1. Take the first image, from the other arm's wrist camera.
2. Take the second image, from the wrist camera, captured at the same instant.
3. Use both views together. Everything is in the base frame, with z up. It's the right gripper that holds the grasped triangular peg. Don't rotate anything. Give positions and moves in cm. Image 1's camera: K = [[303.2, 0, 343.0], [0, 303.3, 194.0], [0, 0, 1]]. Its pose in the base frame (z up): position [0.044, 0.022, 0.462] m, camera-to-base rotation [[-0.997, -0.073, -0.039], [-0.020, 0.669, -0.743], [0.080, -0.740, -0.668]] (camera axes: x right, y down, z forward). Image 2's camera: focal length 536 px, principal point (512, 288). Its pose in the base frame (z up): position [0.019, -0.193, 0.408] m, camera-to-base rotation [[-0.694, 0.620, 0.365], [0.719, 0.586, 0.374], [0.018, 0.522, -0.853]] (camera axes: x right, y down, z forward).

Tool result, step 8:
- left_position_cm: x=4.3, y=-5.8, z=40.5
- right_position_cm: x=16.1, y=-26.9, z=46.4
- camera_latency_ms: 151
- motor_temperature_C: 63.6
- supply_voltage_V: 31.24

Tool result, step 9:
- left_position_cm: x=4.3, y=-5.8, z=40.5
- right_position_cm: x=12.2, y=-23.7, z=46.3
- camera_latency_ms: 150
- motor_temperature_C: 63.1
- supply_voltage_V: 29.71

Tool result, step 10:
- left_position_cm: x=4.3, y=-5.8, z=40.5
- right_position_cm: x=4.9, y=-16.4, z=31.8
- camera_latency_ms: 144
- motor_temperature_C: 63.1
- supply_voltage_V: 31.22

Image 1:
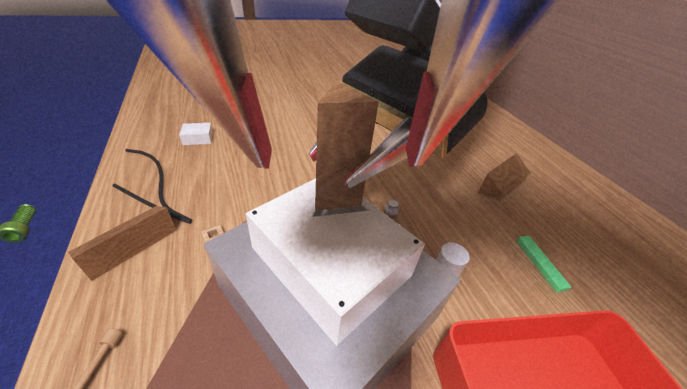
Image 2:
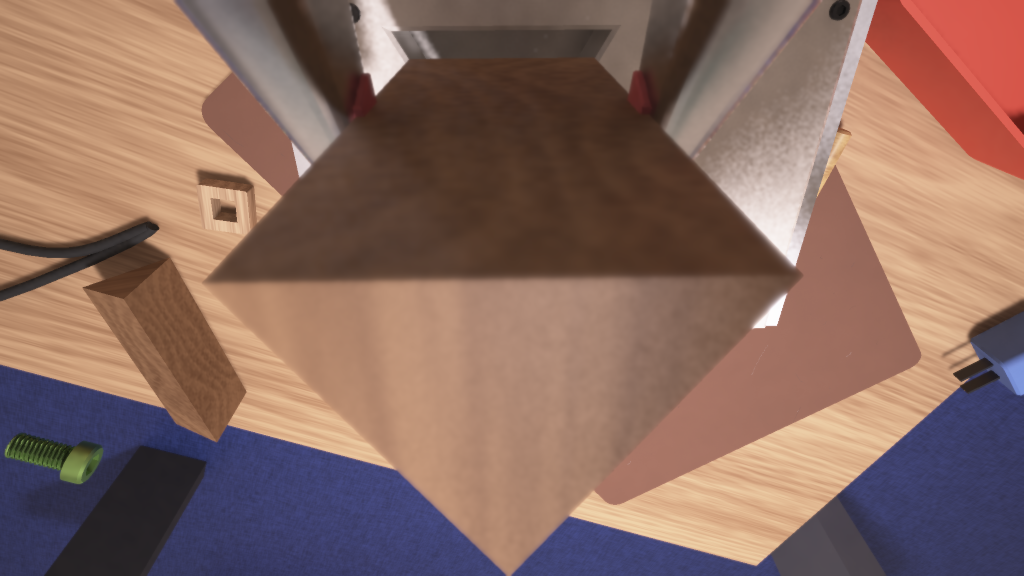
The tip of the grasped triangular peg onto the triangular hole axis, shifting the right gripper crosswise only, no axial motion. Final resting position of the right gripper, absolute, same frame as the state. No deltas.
x=4.7, y=-16.6, z=31.8
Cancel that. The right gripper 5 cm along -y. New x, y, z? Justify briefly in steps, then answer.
Now at x=4.9, y=-16.4, z=31.8
Move by x=0.0, y=-5.0, z=0.0
x: 4.9 + 0.0 = 4.9
y: -16.4 - 5.0 = -21.4
z: 31.8 + 0.0 = 31.8
=> x=4.9, y=-21.4, z=31.8
